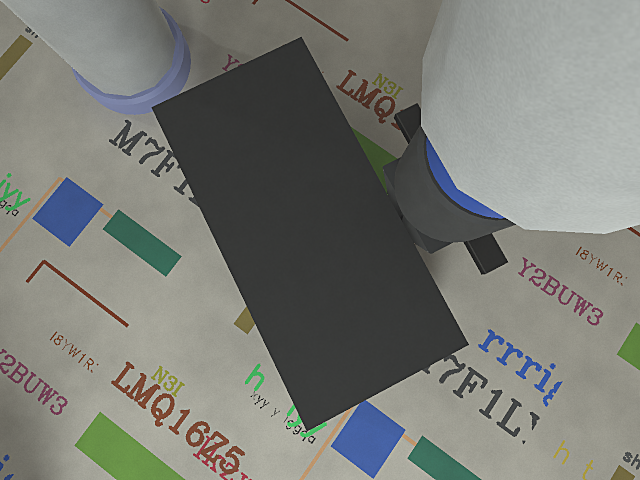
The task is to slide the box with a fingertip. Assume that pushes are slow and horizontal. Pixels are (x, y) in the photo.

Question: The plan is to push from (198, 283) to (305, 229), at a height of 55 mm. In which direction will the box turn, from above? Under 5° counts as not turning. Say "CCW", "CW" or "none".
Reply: none
